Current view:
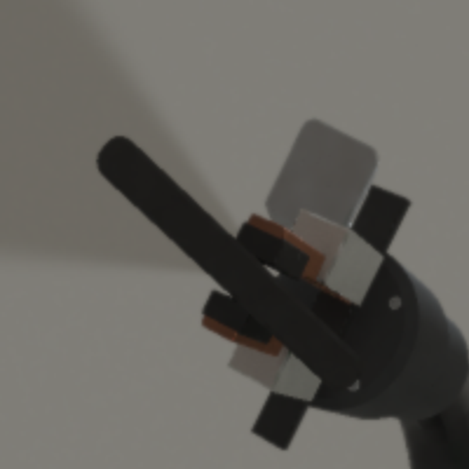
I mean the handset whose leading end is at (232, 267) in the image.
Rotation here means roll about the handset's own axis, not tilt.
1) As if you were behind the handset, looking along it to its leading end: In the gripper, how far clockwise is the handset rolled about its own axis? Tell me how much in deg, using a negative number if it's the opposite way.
-17

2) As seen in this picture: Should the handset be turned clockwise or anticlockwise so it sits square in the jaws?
Anticlockwise

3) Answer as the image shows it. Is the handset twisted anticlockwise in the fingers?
No
